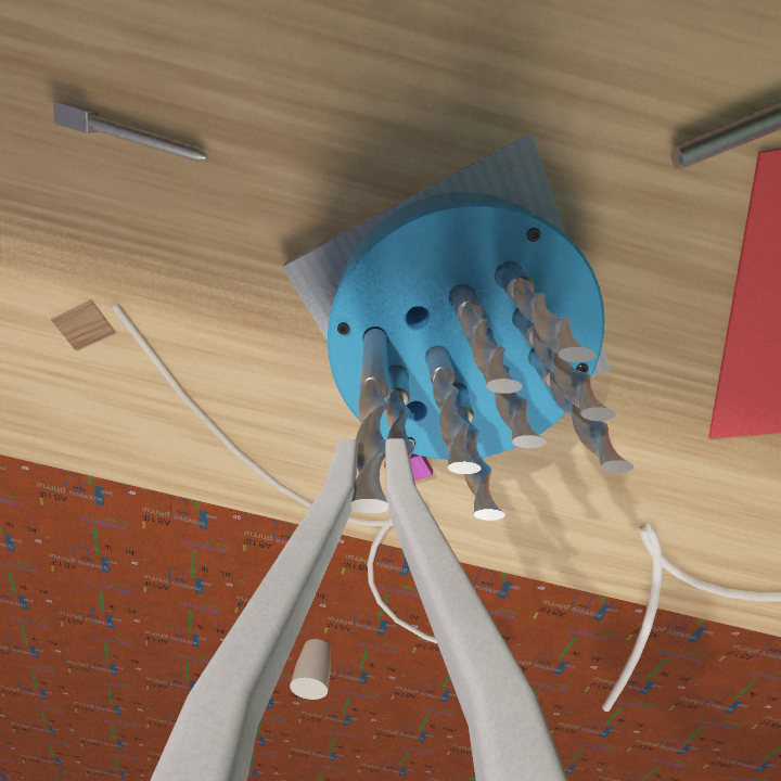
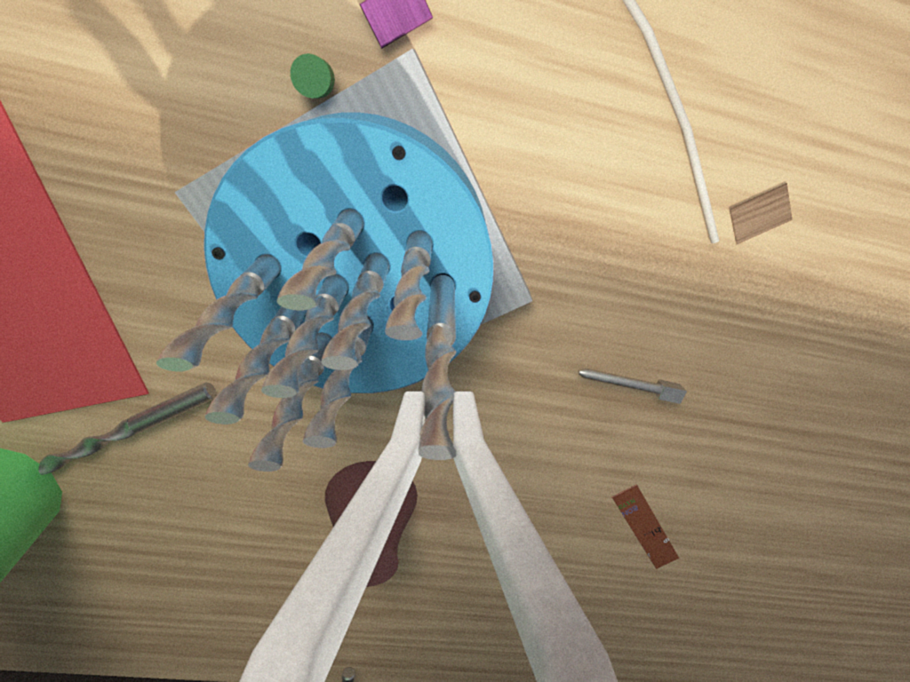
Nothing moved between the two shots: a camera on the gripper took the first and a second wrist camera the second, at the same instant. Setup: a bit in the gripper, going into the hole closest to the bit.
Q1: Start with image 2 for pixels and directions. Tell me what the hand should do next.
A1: It's lined up and straight, so slide it straight in.
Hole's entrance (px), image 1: (375, 338)
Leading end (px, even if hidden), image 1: (375, 338)
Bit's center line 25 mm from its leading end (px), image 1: (374, 359)
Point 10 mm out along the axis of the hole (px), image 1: (375, 346)
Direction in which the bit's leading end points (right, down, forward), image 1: [0.00, -0.47, 0.88]
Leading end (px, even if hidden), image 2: (442, 285)
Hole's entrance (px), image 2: (442, 285)
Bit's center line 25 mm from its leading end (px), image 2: (442, 306)
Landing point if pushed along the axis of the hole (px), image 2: (442, 285)
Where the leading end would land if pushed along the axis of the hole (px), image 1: (375, 338)
